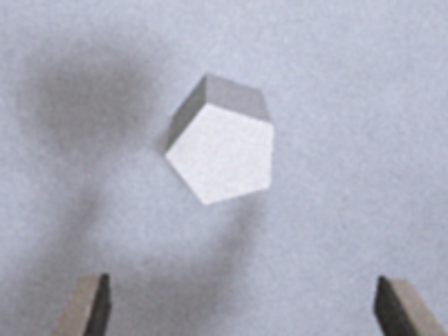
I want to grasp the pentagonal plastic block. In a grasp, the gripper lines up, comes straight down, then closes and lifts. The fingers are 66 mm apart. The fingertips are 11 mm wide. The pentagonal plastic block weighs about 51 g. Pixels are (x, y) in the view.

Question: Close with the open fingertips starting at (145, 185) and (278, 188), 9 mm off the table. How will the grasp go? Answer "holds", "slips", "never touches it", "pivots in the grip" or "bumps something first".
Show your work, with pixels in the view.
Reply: Way in: clear.
Between the pads: nothing. They close 6 mm to the side of it.
Answer: never touches it
